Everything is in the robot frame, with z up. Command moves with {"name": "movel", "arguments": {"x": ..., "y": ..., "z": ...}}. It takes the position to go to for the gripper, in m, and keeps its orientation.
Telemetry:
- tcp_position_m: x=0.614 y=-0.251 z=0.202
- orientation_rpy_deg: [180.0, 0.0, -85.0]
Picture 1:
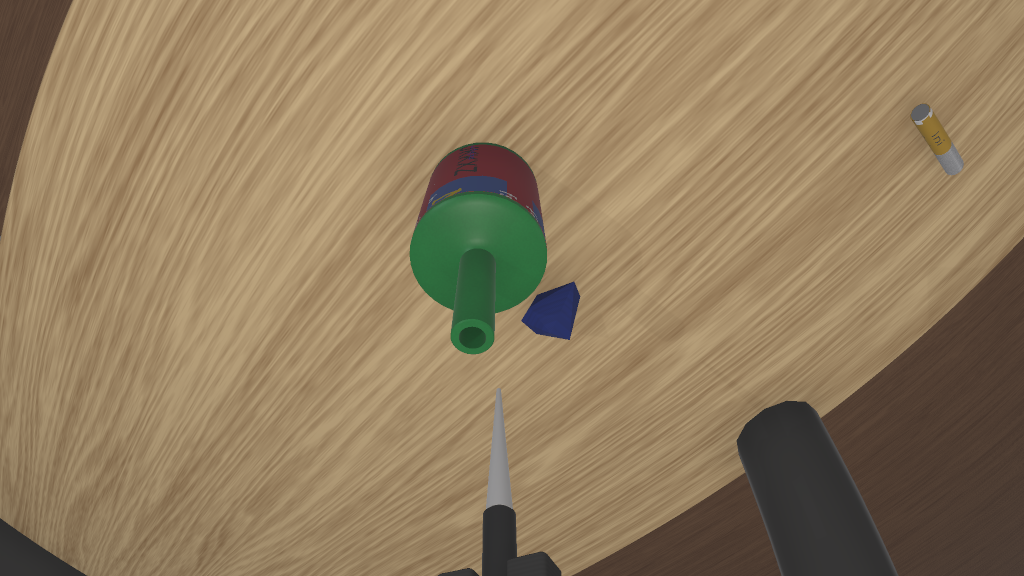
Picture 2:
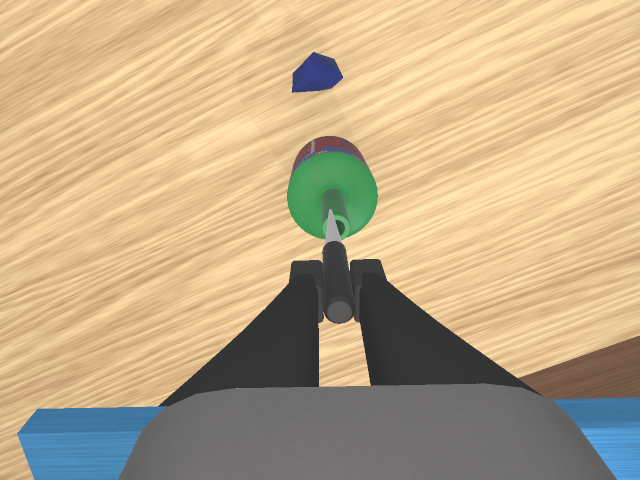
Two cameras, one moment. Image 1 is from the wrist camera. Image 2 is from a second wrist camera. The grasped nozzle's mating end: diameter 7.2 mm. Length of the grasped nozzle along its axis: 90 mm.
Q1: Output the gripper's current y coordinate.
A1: -0.251
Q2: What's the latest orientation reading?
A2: [180.0, 0.0, -85.0]
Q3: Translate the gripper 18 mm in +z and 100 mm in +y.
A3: {"name": "movel", "arguments": {"x": 0.614, "y": -0.151, "z": 0.220}}
